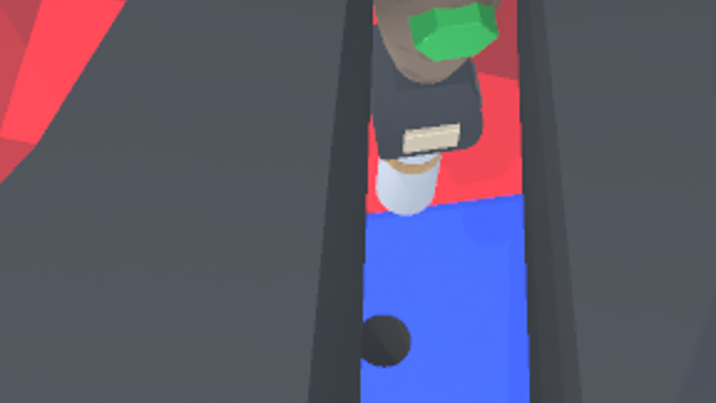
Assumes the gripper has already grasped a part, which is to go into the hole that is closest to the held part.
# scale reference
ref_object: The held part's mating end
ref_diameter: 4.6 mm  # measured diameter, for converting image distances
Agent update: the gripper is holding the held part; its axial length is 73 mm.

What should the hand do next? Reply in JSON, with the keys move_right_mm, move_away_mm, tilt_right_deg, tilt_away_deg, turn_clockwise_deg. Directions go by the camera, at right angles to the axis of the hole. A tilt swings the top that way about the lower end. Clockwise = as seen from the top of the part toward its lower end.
{"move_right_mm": 0.8, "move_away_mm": -4.0, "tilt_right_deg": 1, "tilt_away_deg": 2, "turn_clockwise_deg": 0}
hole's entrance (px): (383, 340)
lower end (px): (405, 188)
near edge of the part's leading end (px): (399, 215)
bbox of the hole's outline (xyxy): [355, 314, 411, 367]
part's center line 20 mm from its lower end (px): (421, 80)
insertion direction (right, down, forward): [-0.10, 0.52, 0.85]
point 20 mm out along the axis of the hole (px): (402, 250)
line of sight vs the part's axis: 23 deg
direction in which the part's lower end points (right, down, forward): [-0.07, 0.49, 0.87]
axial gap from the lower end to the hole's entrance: 22.7 mm
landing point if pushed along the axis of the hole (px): (383, 296)
